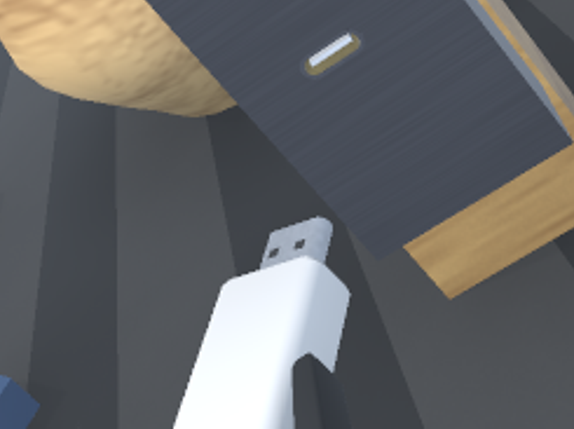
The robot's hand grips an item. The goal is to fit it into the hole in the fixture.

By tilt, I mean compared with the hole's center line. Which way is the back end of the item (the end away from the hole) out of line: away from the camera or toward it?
Away from the camera

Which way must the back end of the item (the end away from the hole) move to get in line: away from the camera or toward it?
Toward it

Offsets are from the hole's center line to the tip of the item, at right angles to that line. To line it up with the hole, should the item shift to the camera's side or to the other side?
the camera's side

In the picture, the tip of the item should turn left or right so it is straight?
left

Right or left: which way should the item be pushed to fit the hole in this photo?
It should be pushed to the right.

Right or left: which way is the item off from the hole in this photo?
It's off to the left.
